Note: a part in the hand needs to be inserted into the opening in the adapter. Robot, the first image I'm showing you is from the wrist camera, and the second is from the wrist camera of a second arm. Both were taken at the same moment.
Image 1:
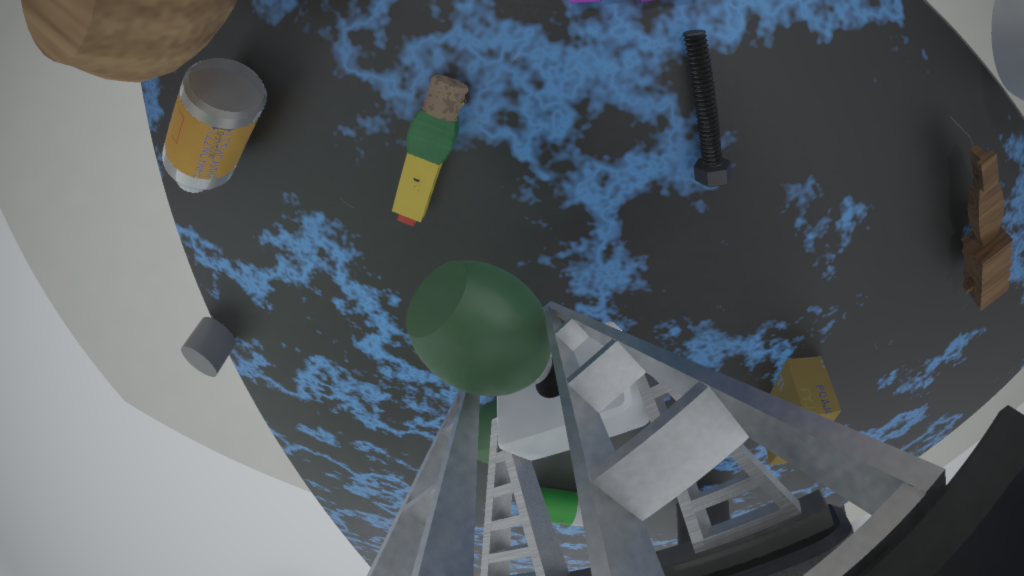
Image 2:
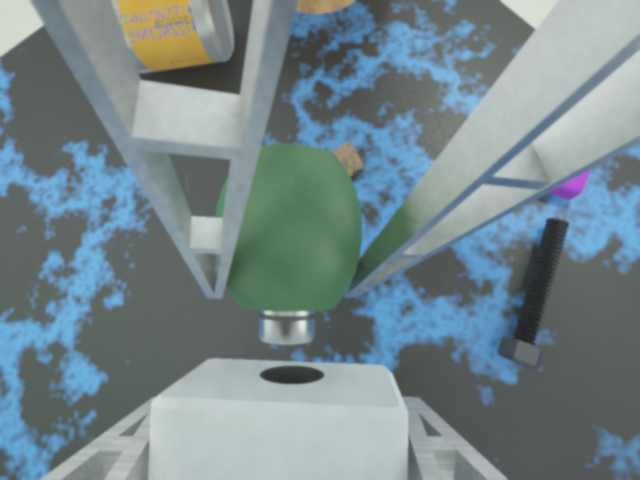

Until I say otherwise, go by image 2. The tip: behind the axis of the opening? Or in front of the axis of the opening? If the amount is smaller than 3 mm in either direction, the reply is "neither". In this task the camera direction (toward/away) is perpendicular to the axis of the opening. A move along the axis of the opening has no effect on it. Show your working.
Image 2: tip at (286, 338), opening at (292, 374)
Image 1: tip at (535, 366), opening at (554, 376)
Let g be the gap along the axis, d the offset away from image 2's camera, and s the offset to the right in image 2
s ≈ -1.4 mm
In image 2 it looks 7.6 mm out along the axis: 0.96 g + 0.28 d = 7.6
In image 1 it looks 0.7 mm across the axis (down is positive): -0.56 d - 0.83 s = 0.7
Solving: g = 7.7 mm, d = 0.8 mm
Answer: neither
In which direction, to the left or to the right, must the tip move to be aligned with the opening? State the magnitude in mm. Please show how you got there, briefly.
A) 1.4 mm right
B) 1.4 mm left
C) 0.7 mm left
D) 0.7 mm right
Tip at (286, 338), opening at (292, 374)
Gap along the axis ≈ 7.6 mm
Pushed straight in, it lands at (285, 373)
Its miss has a component of 6.4 px to the left
Scale that way ≈ 4.46 px/mm
Offset = 6.4 / 4.46 = 1.4 mm
Answer: A
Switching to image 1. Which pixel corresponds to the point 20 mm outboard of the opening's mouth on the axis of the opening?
(514, 349)
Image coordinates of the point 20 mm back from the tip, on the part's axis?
(492, 337)
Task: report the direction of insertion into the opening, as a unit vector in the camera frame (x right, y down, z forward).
[0.62, 0.51, 0.59]
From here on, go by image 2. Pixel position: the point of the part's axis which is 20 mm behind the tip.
(289, 250)
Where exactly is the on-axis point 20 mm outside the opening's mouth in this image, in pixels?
(294, 284)
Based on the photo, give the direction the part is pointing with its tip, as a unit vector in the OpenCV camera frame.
[-0.02, 1.00, -0.05]
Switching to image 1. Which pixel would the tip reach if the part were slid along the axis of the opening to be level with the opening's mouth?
(549, 376)
